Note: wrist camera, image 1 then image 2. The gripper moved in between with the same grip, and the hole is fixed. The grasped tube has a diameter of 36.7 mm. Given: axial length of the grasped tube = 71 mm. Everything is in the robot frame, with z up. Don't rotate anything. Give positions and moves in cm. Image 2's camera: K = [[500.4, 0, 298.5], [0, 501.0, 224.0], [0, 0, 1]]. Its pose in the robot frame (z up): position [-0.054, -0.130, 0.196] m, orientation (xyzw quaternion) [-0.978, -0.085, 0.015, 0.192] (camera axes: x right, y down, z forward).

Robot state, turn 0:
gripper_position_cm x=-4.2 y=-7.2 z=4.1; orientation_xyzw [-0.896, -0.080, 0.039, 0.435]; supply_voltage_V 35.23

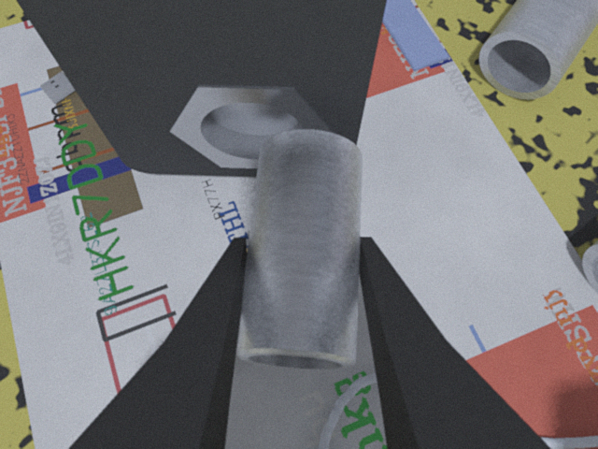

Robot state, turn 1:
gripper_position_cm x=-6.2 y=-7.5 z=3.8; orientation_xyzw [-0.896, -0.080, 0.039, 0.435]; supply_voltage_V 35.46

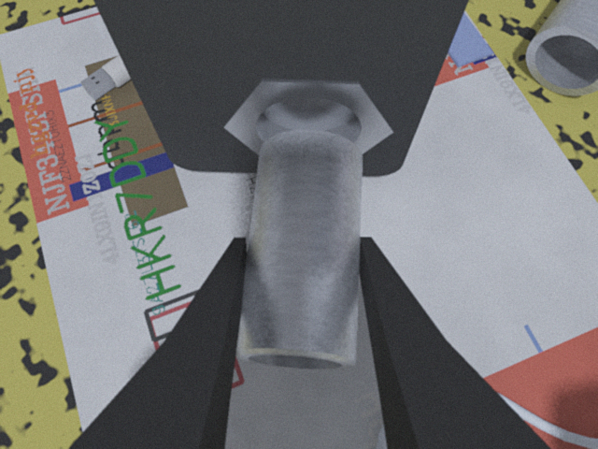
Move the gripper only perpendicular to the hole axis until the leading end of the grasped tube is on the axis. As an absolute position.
x=-6.3 y=-7.5 z=4.1
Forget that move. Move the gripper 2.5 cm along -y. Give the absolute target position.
x=-6.2 y=-10.0 z=3.8
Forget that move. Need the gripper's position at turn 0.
x=-4.2 y=-7.2 z=4.1
